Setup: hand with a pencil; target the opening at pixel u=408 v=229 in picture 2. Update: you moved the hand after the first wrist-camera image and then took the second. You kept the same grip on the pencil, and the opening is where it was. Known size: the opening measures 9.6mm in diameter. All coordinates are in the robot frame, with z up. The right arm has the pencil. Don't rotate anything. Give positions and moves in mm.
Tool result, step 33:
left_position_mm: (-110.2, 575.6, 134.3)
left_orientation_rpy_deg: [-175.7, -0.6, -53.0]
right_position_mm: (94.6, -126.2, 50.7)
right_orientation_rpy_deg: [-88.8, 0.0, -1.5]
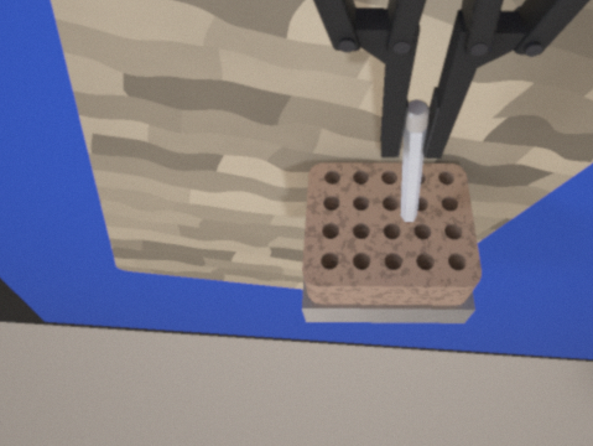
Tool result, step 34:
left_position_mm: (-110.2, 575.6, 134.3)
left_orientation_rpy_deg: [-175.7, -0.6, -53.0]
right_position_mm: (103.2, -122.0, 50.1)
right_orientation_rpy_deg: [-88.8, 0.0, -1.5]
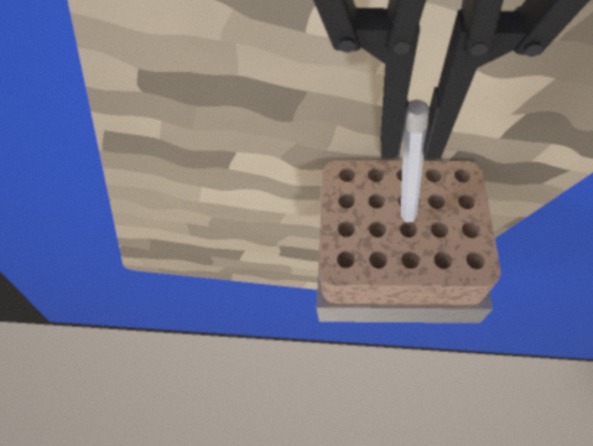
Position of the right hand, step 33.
(94.6, -126.2, 50.7)
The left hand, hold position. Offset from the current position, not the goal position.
(0.0, 0.0, 0.0)
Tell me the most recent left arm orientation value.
[-175.7, -0.6, -53.0]
